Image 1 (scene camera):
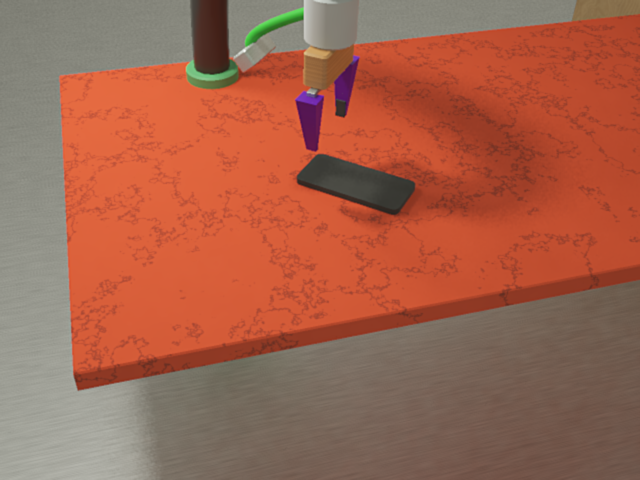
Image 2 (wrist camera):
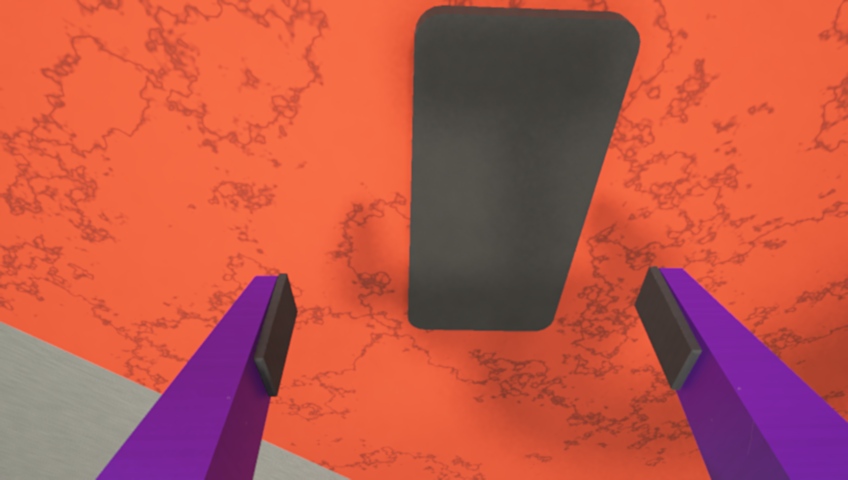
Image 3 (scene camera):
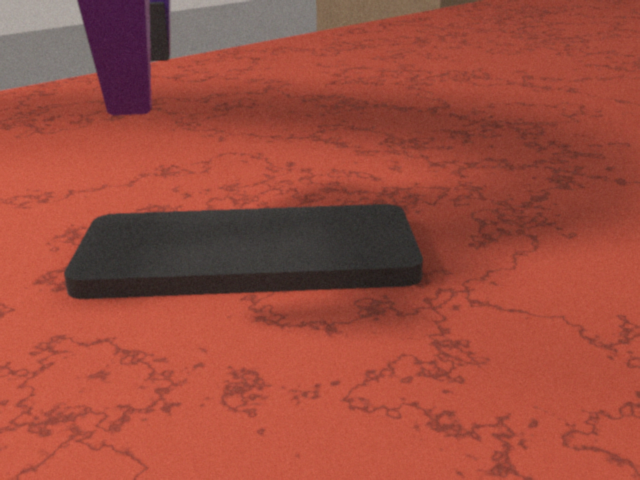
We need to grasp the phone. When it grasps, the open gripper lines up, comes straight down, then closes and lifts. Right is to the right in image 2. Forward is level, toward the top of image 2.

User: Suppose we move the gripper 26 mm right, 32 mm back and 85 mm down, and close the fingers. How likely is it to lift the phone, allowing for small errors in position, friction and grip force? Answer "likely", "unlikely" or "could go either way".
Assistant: could go either way
